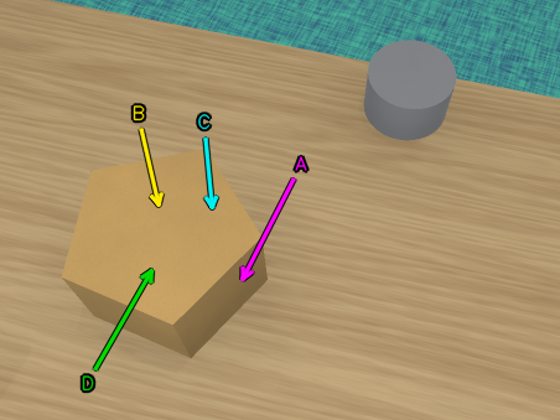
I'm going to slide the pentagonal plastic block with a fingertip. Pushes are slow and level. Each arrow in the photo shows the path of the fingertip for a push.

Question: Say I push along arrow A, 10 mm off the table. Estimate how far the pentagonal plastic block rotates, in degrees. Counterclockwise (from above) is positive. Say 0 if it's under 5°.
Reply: -16
